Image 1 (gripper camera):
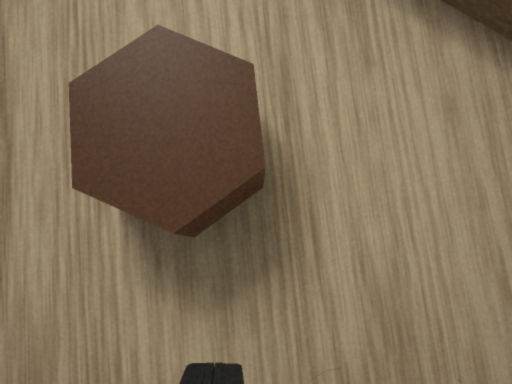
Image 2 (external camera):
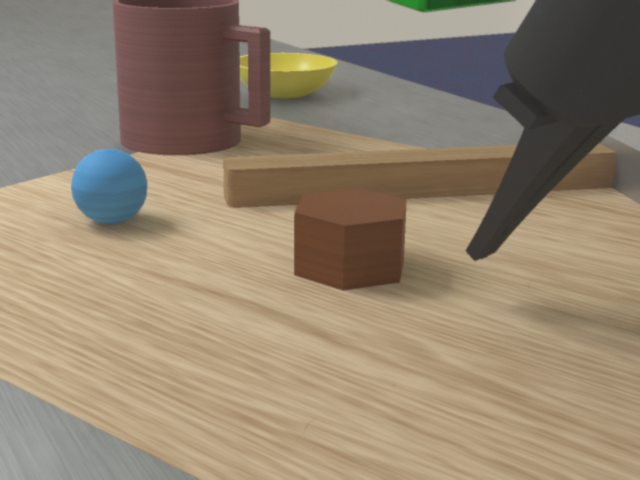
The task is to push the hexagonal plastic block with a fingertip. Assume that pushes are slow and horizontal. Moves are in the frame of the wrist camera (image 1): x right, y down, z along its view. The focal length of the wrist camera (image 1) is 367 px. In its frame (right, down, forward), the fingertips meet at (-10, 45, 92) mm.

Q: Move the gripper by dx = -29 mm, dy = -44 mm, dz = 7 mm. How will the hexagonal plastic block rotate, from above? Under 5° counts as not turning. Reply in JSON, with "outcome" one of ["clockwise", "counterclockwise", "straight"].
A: {"outcome": "clockwise"}

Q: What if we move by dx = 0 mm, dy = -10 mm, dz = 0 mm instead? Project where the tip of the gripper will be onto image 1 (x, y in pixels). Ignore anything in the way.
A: (216, 330)
